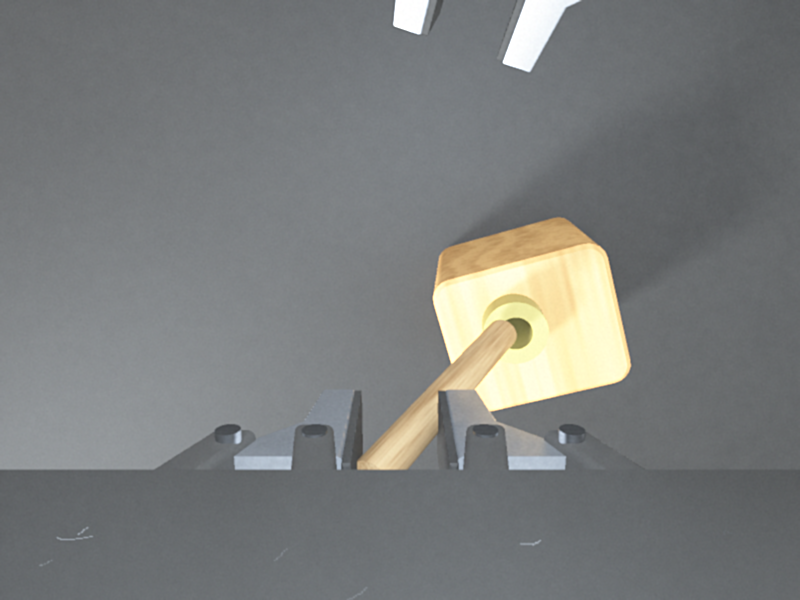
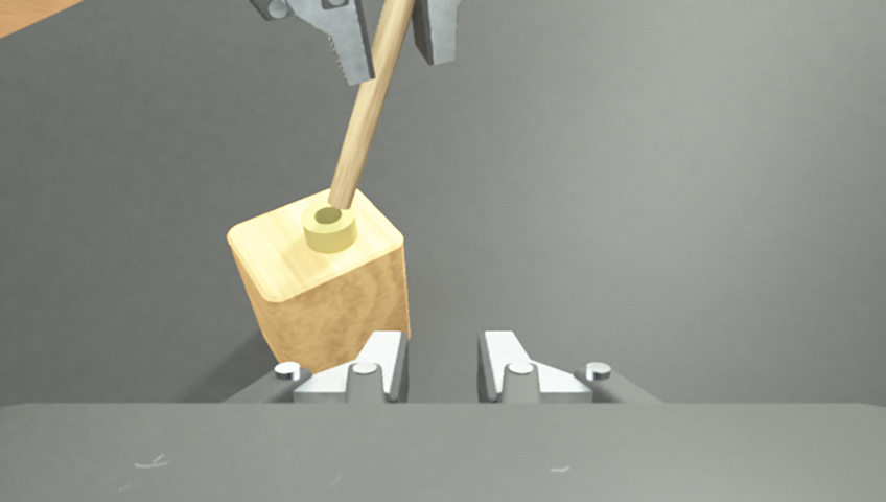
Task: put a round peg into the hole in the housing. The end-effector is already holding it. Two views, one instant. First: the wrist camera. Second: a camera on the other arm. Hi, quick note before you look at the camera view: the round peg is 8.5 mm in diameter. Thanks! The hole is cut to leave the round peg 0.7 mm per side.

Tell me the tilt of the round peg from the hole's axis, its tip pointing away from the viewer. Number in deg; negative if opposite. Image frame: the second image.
-10
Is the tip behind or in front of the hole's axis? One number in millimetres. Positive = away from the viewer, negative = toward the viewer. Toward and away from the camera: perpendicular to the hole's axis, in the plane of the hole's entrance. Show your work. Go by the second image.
The second image: tip at [339, 203], hole at [327, 215]
The first image: tip at [502, 333], hole at [515, 333]
Let g be the gap along the axis, d the offset away from the second image's camera, and s the offset to the right in the second image
s ≈ 4.5 mm
In the second image it looks 3.2 mm out along the axis: 0.78 g + 0.62 d - 0.01 s = 3.2
In the first image it looks -1.0 mm out along the axis: 0.33 g + 0.88 d - 0.34 s = -1.0
Solving: g = 5.2 mm, d = -1.4 mm
Final answer: -1.4
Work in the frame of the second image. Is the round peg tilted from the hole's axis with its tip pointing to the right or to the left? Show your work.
Tip at [339, 203]
50 mm back along its center line: [382, 61]
If it were straight, that would be at [314, 64]
The difference has a component of 69.4 px to the right
At about 3.42 px/mm, that's 69.4 / 3.42 = 20.3 mm
Its back end leans asin(20.3 / 50) = 24° that way, so its tip points to the left
Final answer: Left
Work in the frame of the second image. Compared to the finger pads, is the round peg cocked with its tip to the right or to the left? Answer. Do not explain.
Left
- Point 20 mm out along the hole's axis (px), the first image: [522, 358]
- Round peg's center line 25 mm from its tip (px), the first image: [466, 373]
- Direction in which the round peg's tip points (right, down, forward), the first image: [0.49, -0.36, 0.79]
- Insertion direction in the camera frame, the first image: [0.09, -0.27, 0.96]
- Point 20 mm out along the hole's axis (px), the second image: [318, 168]
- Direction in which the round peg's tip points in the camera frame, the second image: [-0.35, 0.83, 0.43]
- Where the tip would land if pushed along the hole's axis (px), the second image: [341, 215]
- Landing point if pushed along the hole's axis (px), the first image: [500, 327]
